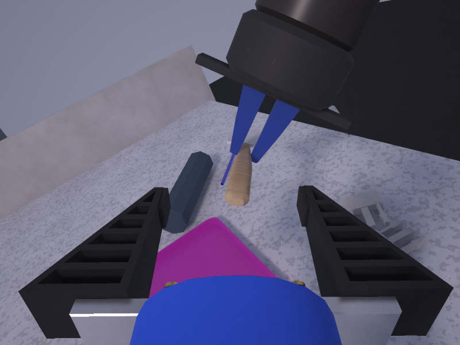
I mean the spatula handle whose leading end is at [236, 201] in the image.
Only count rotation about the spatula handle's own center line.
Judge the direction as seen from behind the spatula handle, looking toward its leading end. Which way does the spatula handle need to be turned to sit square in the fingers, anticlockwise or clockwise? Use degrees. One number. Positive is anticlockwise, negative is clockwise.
15.5
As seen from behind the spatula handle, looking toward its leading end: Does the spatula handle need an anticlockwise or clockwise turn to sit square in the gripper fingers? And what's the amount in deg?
Anticlockwise, 15.5 degrees
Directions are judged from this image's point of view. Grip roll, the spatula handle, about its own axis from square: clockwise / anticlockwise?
Anticlockwise
